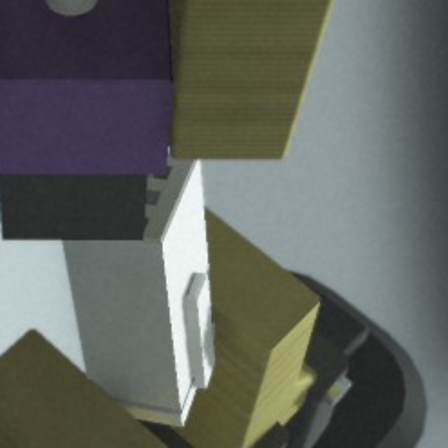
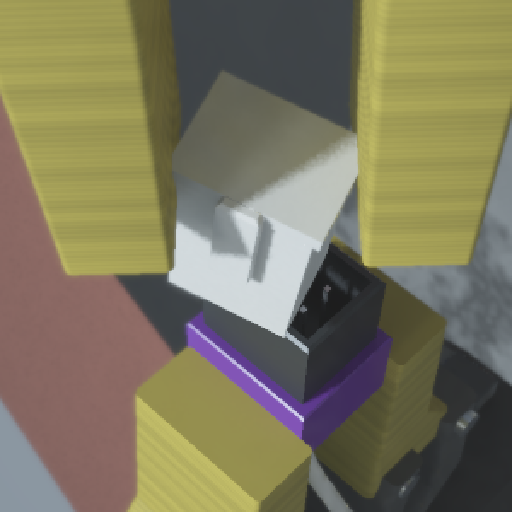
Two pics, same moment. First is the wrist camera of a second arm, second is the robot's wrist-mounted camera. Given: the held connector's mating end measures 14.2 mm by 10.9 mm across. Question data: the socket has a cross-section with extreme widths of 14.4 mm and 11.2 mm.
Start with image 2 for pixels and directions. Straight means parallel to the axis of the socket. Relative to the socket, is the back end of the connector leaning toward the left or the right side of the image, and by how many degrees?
Toward the right side, 4.3 degrees
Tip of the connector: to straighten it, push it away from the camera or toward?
Toward
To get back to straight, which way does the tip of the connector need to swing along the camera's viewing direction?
Toward the camera
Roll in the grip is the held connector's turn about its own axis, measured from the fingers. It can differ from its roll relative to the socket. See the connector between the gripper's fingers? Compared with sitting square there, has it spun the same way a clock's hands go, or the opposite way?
It has spun the same way as a clock's hands, by 27.2°.
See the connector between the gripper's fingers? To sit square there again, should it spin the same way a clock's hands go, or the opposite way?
It should spin the opposite way to a clock's hands, by 27.2°.
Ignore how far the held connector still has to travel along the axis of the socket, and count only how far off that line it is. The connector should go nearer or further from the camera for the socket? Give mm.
Further, 3.3 mm.
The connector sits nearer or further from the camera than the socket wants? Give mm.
Nearer, 3.3 mm.
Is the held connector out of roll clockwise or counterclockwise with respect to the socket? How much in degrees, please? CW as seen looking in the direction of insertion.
Counterclockwise, 18.3 degrees
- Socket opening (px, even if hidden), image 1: (73, 174)
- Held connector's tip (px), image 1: (131, 190)
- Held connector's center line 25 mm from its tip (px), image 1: (152, 353)
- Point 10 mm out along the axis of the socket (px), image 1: (73, 233)
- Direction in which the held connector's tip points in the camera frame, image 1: [-0.12, -0.76, -0.64]
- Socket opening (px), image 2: (294, 274)
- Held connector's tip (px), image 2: (247, 269)
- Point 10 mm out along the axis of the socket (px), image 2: (298, 221)
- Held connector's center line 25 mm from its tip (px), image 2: (268, 167)
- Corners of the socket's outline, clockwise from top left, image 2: (216, 266), (281, 213), (371, 282), (307, 339)
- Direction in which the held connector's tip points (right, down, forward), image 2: [-0.09, 0.35, 0.93]
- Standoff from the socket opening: 5.0 mm
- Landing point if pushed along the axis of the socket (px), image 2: (247, 295)
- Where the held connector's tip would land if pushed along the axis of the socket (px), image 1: (132, 159)
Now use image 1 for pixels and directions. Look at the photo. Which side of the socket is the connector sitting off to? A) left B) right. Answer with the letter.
B
